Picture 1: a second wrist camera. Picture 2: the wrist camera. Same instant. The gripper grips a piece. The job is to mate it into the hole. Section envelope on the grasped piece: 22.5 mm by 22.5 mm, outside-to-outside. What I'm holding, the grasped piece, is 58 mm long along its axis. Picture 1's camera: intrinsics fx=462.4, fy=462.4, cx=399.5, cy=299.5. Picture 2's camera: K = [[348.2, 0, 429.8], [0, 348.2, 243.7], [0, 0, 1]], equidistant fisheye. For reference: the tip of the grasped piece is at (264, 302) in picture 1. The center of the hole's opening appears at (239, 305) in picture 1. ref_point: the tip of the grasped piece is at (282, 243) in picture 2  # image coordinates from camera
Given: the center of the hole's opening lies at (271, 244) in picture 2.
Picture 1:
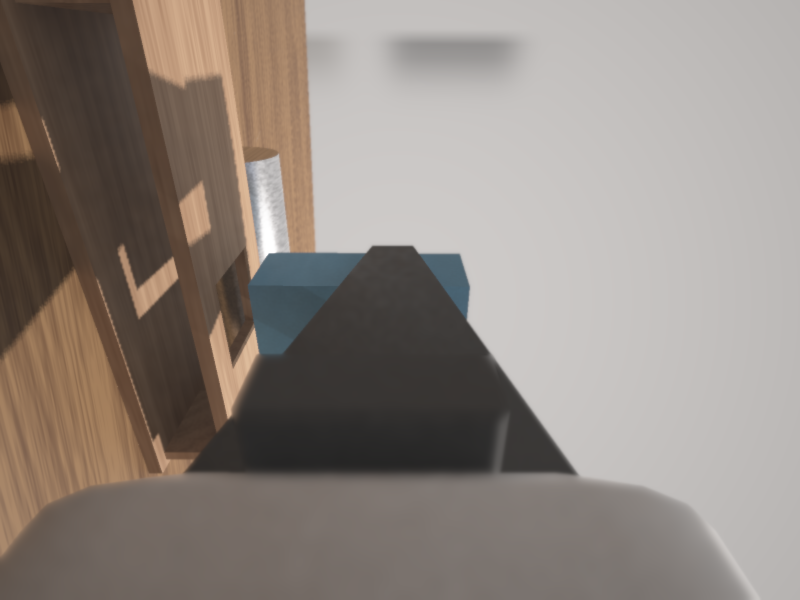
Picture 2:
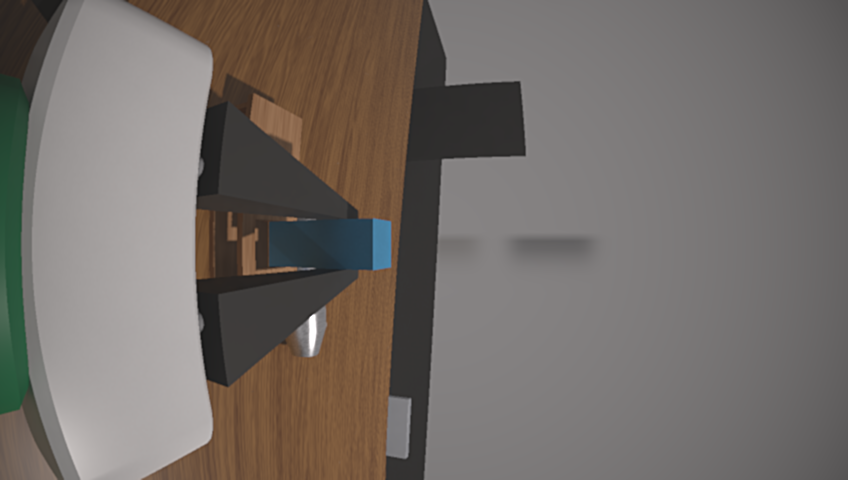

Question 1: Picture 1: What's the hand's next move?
It's lined up and straight, so push it straight in.
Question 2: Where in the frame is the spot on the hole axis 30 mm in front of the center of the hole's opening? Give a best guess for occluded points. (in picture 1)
(342, 305)
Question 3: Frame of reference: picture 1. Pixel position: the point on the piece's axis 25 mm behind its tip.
(349, 302)
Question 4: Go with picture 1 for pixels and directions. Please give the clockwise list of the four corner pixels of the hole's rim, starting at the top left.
(245, 248), (257, 320), (233, 366), (216, 286)
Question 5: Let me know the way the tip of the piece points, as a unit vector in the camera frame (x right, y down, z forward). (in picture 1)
[-1.00, -0.01, -0.01]
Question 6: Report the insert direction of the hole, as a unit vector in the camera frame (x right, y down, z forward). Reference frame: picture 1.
[-1.00, 0.00, -0.01]
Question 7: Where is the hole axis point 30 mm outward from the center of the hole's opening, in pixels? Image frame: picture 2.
(316, 244)
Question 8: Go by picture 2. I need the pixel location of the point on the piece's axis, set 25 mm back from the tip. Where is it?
(321, 244)
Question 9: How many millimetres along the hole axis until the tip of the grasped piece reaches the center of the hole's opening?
7.0 mm
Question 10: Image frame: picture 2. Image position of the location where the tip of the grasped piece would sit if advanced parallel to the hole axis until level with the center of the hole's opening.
(272, 243)
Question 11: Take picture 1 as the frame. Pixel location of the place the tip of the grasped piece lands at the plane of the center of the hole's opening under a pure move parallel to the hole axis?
(240, 302)
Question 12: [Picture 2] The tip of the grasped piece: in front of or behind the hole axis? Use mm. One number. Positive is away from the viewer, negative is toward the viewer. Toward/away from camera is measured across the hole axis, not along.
1.1
